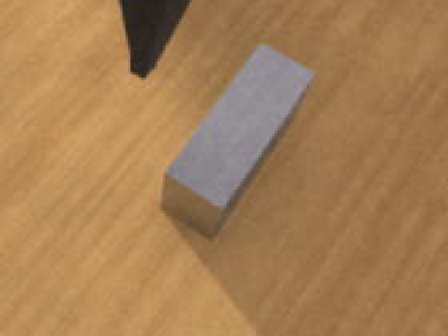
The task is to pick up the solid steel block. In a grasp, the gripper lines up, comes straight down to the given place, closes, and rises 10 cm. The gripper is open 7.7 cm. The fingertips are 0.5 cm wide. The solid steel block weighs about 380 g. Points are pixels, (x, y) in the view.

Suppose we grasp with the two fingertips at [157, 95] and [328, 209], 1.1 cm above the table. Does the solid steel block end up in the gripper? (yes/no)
yes
